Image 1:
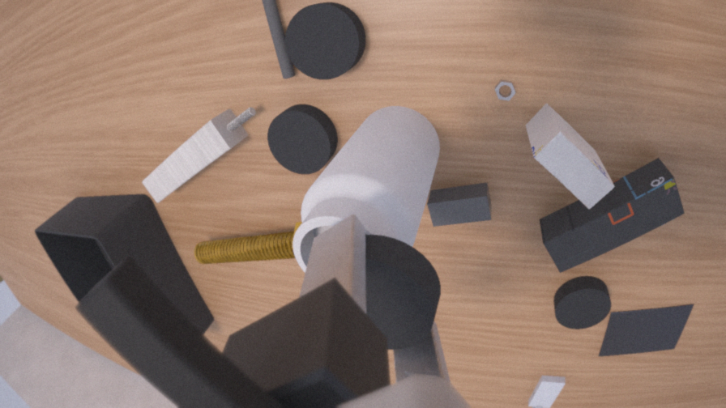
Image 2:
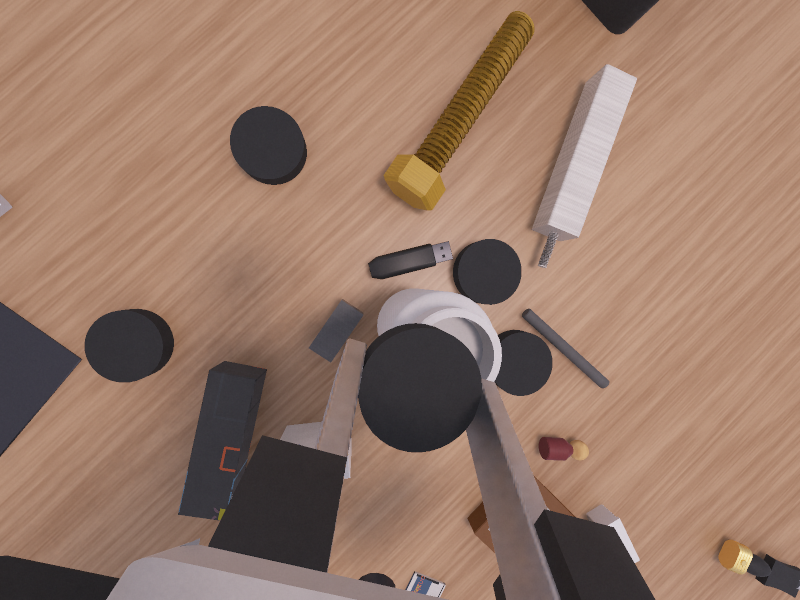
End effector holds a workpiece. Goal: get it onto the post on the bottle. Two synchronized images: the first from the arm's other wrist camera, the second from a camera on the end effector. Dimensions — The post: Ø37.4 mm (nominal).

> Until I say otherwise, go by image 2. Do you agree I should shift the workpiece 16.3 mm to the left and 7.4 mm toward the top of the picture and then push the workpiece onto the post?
Not yet. That move goes the wrong way. Tilt the workpiece's tail end 3 degrees to the left, pivoting on its leading end. Shift the workpiece 16.3 mm to the right and 7.4 mm toward the top of the picture. Then push it straight on.
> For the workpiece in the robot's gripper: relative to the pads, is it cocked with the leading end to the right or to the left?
Left
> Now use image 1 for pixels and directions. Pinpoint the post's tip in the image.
[338, 260]
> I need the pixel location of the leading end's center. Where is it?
[382, 283]
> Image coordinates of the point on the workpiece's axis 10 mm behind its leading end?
[374, 302]
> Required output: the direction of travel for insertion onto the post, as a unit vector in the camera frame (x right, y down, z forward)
[0.28, -0.53, 0.80]
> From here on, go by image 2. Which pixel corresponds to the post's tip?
[455, 357]
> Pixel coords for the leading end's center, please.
[413, 379]
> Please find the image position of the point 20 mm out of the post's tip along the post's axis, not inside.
[471, 369]
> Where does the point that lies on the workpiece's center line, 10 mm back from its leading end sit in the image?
[419, 387]
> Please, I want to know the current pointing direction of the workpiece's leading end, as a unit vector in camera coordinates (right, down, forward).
[-0.16, -0.06, 0.98]
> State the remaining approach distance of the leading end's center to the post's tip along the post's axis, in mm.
3.3 mm
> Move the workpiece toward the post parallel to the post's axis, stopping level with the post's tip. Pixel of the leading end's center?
[412, 377]
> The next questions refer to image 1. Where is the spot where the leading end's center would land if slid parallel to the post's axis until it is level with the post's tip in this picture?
[384, 277]
